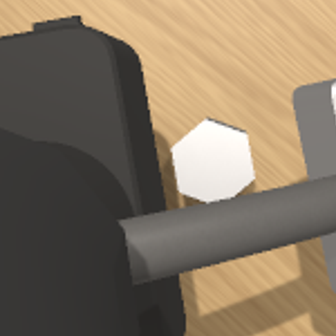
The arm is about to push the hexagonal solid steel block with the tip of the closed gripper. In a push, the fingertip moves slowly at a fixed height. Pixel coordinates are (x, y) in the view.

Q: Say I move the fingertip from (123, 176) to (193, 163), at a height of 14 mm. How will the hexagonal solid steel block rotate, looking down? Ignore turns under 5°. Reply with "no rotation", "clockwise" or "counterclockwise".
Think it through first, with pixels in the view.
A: In the view, it goes mostly right.
The center of mass is at (214, 160).
The push's line passes through the center of mass.
Pushing right, through the center of mass, slides it with almost no turn.
Answer: no rotation
